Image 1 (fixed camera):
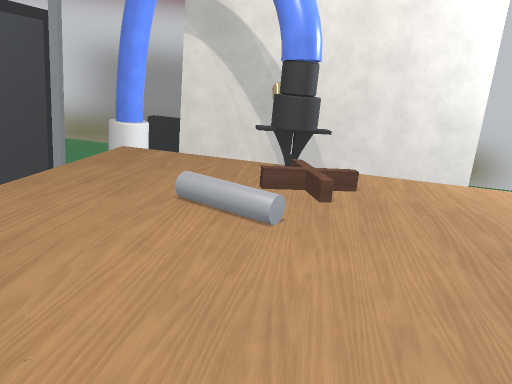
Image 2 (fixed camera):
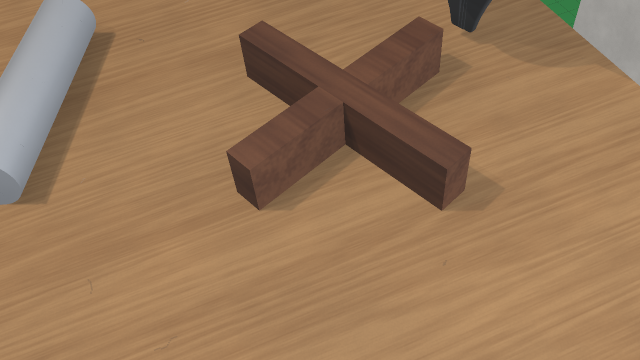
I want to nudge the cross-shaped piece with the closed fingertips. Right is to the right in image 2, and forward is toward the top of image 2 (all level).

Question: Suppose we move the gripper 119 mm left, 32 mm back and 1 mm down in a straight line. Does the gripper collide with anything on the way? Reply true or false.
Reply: true
